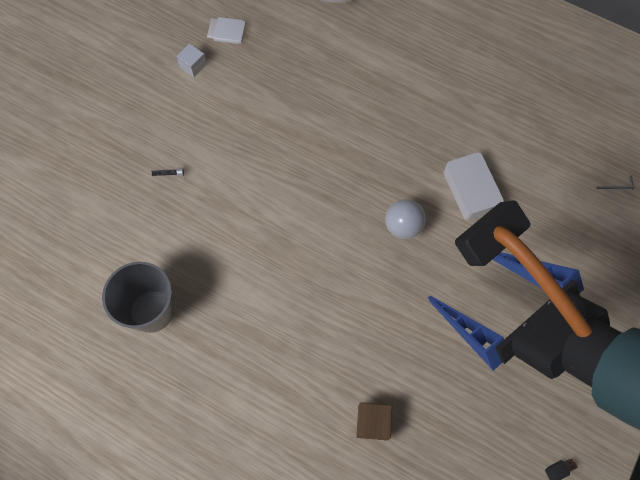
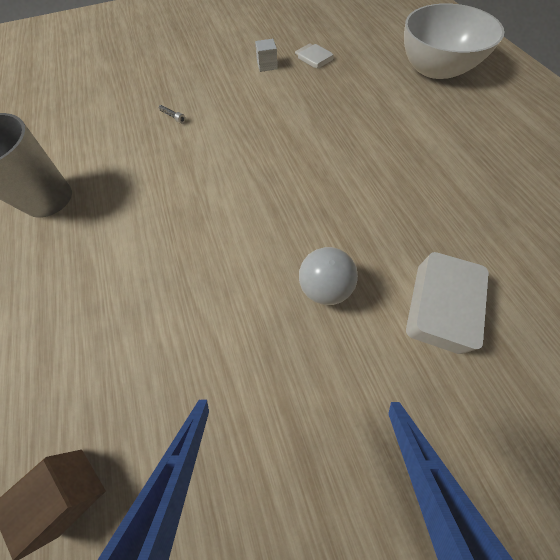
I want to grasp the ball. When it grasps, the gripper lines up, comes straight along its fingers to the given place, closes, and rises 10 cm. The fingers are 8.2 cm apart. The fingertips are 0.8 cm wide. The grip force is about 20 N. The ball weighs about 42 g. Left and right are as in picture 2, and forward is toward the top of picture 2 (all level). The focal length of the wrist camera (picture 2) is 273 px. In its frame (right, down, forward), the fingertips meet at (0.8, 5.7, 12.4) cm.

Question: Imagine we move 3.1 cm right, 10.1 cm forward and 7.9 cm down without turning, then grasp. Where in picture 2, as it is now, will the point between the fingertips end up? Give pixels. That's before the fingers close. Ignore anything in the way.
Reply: (328, 278)

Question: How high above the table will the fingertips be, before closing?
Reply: 3.0 cm

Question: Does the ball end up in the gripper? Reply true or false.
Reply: true

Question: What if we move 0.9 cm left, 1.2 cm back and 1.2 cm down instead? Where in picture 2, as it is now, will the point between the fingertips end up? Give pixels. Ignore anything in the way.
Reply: (279, 433)

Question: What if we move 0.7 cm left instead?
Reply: (281, 406)

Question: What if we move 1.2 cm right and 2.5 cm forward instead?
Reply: (321, 351)

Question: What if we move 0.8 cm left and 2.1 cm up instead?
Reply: (278, 407)

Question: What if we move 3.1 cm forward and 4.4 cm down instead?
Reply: (294, 353)

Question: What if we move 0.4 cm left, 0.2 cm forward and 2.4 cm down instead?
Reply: (289, 402)

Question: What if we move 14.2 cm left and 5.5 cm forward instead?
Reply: (37, 297)

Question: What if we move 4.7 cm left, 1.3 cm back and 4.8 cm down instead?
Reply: (216, 431)
